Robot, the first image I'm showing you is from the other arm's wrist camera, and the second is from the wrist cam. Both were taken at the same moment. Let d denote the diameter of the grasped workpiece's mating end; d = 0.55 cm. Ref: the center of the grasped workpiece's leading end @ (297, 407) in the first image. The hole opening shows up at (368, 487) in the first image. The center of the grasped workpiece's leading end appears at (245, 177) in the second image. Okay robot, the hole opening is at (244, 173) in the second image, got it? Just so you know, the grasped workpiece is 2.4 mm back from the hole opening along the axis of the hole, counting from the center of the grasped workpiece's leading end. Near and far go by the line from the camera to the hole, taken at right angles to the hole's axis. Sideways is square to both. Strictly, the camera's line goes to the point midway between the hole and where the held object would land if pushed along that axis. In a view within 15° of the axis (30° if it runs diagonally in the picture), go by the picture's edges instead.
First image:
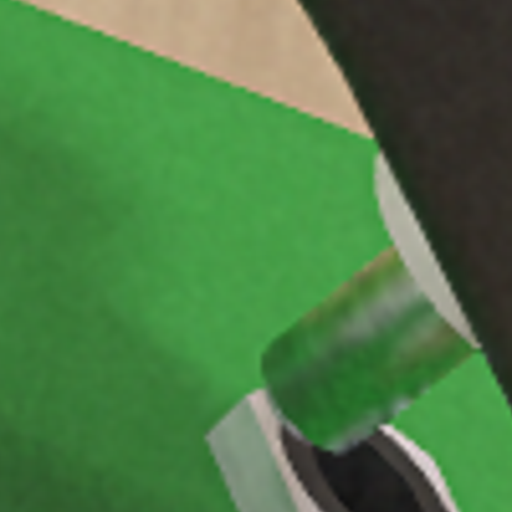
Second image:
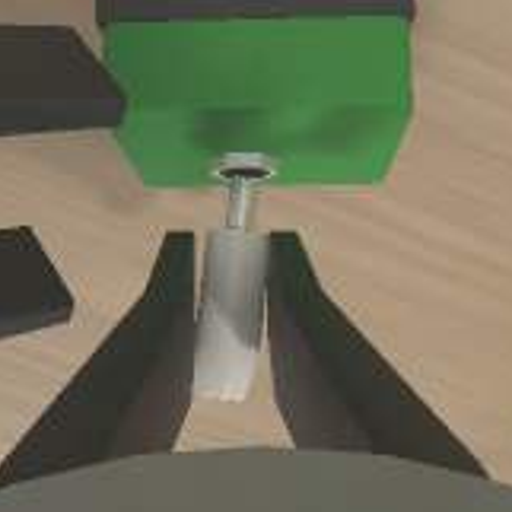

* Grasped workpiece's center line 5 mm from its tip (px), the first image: (382, 339)
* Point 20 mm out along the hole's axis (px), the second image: (245, 274)
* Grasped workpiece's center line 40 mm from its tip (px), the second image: (222, 391)
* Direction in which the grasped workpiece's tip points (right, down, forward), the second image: [0.11, -0.97, 0.20]
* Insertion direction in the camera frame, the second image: [0.00, -0.98, 0.21]
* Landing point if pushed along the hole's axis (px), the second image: (245, 165)
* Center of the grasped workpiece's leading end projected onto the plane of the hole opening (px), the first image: (258, 444)

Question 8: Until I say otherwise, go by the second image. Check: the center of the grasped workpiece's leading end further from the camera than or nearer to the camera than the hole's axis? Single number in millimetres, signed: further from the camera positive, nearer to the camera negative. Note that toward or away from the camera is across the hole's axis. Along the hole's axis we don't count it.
-6.5

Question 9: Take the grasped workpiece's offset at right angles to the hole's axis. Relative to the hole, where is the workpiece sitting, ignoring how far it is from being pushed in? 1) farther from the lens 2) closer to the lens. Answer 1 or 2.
2

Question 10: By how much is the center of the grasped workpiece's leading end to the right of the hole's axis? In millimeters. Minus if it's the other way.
+0.1

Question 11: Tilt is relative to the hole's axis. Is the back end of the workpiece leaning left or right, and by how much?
Left, 6°

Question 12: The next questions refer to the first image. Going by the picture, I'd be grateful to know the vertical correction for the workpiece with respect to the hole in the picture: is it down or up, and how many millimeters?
Down, 4.4 mm

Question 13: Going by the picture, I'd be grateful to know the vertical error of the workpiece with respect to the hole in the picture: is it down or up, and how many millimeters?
Up, 4.4 mm

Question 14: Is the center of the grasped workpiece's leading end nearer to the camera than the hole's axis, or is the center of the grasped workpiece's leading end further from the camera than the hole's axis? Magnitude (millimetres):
Nearer, 4.8 mm

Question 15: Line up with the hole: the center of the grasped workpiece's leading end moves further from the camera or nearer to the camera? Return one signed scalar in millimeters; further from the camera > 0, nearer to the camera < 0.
+4.8
